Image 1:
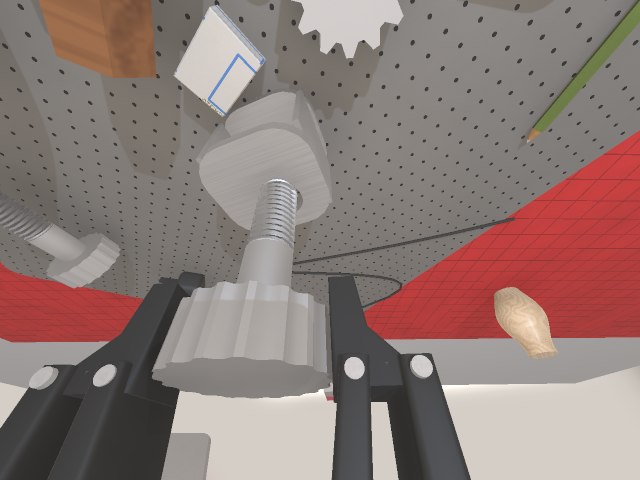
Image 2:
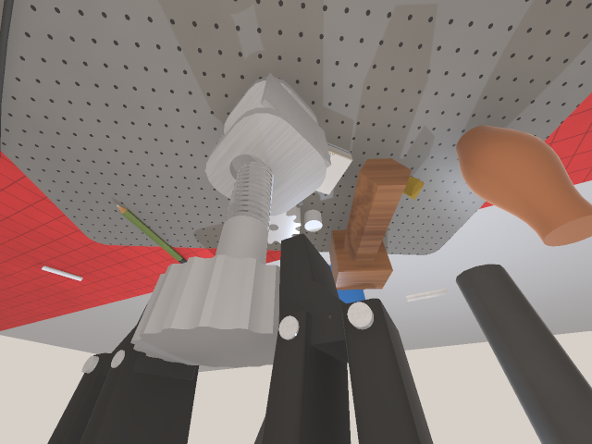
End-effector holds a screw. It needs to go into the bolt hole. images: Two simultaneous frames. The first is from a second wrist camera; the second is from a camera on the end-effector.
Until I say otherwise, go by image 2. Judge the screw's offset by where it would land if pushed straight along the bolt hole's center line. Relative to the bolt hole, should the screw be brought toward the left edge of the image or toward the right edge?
It should be brought toward the left edge.
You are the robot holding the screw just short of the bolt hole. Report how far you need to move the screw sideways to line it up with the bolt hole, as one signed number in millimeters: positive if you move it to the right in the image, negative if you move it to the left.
-4.3 mm
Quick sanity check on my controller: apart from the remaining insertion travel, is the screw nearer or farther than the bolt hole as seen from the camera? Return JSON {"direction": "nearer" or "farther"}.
{"direction": "farther"}
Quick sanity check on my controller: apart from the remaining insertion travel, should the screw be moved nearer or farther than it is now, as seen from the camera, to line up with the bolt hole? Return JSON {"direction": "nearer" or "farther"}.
{"direction": "nearer"}
